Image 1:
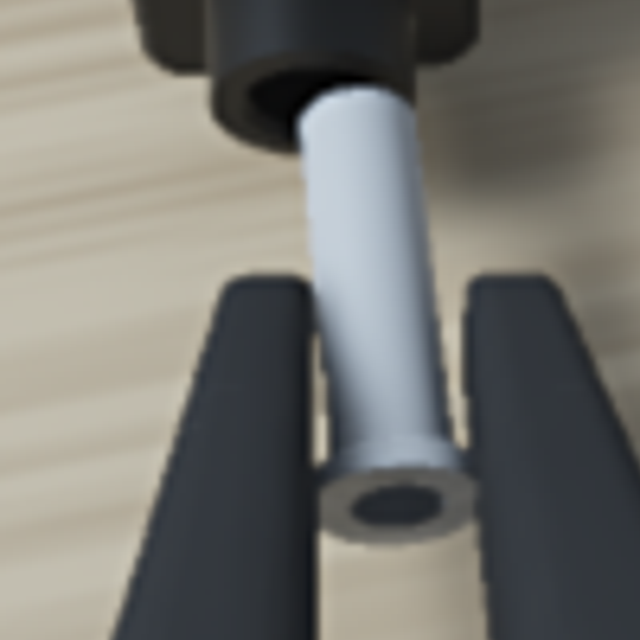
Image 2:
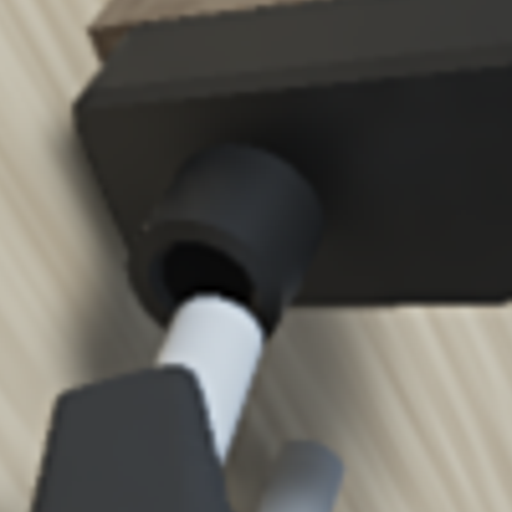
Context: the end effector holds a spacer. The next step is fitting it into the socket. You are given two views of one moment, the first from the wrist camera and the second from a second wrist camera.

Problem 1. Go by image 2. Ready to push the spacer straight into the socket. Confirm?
Not yet. Swing the spacer's rear end 6° left, pivoting on its tip. Shift the spacer 3.3 mm left and 1.8 mm toward the camera. Then guide it straight in.
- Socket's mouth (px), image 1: (312, 105)
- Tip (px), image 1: (358, 124)
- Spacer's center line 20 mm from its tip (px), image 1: (382, 359)
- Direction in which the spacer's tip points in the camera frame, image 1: [-0.05, -0.72, 0.69]
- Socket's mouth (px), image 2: (203, 287)
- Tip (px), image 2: (217, 333)
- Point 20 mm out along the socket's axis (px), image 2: (122, 427)
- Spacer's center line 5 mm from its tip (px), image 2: (204, 369)
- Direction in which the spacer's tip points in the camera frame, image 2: [0.33, -0.55, 0.77]
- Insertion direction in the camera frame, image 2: [0.43, -0.52, 0.74]
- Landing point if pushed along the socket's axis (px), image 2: (227, 316)
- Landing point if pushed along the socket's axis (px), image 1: (357, 94)
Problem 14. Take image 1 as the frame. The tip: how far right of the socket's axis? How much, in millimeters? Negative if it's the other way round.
3.5
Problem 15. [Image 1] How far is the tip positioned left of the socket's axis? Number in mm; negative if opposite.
-3.5
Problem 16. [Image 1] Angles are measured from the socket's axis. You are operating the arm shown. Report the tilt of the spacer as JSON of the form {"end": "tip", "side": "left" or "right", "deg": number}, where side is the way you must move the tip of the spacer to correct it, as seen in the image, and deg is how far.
{"end": "tip", "side": "right", "deg": 3}
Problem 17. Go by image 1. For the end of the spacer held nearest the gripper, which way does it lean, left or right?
right
